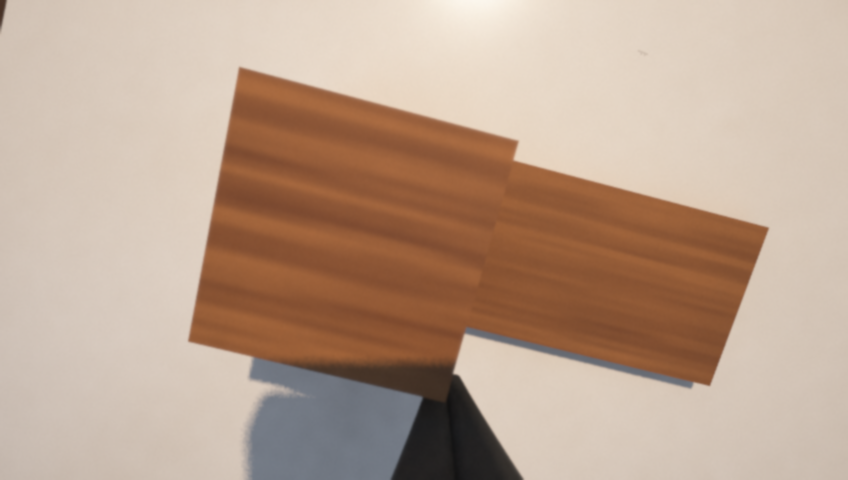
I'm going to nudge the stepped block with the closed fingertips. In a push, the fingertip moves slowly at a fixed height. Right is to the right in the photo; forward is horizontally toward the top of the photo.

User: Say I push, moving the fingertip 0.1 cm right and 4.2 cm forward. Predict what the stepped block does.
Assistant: It slides, and turns counterclockwise by about 10° (seen from above).

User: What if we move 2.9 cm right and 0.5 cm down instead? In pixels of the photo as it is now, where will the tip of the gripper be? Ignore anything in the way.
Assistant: [540, 387]

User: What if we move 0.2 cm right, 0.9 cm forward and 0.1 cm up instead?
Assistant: [452, 366]

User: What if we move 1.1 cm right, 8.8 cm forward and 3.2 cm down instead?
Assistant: [475, 100]

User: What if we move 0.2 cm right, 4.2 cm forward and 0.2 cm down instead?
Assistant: [452, 252]

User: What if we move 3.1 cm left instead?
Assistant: [338, 395]

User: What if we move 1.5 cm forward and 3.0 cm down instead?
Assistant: [440, 312]

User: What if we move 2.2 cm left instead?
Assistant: [369, 395]
